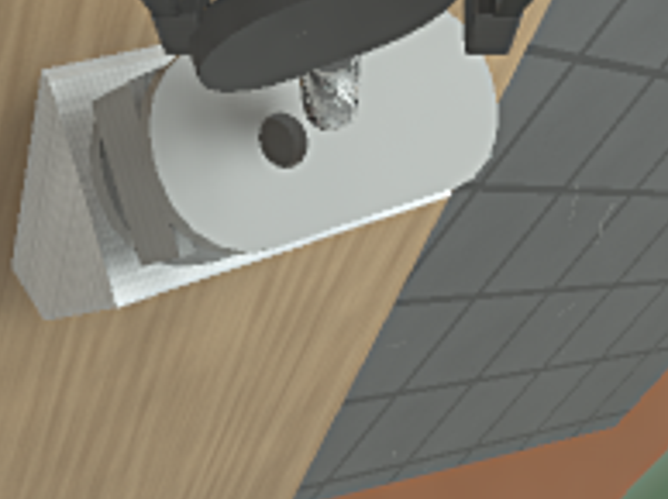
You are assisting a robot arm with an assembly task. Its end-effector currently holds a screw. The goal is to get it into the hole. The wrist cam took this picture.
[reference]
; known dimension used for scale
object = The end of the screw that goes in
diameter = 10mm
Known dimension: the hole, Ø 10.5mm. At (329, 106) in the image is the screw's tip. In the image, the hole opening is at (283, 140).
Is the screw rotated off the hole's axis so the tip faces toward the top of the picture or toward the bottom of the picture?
down
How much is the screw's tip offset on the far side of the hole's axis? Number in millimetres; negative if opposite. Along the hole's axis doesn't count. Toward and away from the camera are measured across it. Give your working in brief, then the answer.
Tip at (329, 106), hole at (283, 140)
Gap along the axis ≈ 11.0 mm
Pushed straight in, it lands at (297, 118)
Its miss has a component of 20.8 px to the far side
Scale that way ≈ 4.55 px/mm
Offset = 20.8 / 4.55 = 4.6 mm
Answer: 4.6
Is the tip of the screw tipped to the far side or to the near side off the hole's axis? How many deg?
far side, 29°
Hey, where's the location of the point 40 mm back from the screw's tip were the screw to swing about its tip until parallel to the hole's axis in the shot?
(471, 53)
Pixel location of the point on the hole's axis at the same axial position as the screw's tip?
(315, 129)
